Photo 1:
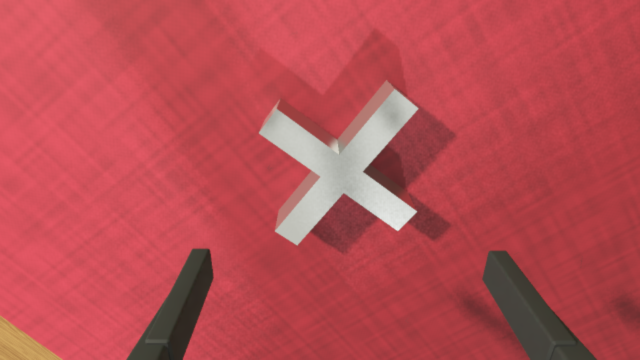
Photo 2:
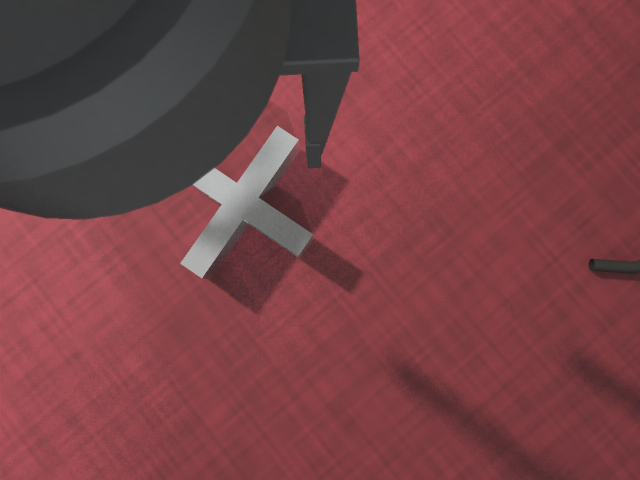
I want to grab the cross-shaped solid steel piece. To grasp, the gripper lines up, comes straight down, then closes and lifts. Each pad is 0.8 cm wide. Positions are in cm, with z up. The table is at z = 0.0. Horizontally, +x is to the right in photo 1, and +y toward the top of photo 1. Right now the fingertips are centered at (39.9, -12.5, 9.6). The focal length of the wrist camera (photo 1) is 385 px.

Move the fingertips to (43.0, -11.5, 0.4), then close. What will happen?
A finger hits the cross-shaped solid steel piece on the way in.

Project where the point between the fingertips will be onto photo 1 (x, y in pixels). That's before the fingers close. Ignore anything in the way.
(399, 134)

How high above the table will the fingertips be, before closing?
0.4 cm

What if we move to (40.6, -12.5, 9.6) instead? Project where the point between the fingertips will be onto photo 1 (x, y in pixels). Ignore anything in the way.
(374, 264)

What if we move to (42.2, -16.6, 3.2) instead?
(383, 250)
